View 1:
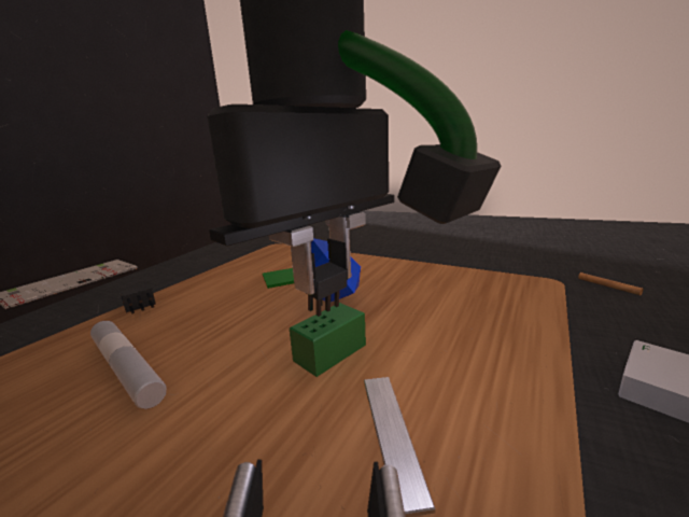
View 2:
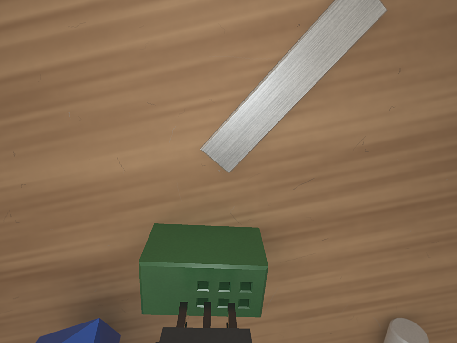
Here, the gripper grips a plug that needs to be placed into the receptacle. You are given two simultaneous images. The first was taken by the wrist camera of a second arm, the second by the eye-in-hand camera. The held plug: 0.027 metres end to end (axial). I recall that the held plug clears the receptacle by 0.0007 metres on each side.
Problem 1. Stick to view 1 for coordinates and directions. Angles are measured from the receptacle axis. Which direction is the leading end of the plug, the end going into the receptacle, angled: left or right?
left
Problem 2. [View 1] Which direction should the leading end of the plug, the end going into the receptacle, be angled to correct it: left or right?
right
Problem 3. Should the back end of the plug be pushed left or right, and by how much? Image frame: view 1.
Left, 4°
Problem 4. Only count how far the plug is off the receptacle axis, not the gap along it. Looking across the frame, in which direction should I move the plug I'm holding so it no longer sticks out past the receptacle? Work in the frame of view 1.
To the left.
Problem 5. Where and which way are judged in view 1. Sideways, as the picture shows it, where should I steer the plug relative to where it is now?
Further left
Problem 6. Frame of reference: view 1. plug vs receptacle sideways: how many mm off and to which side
4 mm, right
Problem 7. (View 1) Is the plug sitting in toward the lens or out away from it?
out
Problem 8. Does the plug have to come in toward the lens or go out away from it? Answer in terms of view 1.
in
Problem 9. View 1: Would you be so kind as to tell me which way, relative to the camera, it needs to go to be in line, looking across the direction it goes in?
Toward the camera
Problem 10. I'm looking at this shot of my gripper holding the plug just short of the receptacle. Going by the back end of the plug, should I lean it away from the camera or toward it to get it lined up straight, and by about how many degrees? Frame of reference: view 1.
Away from the camera, 6°
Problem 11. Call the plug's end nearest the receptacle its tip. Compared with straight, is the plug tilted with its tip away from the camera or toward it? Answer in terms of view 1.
It's tilted with its tip away from the camera.
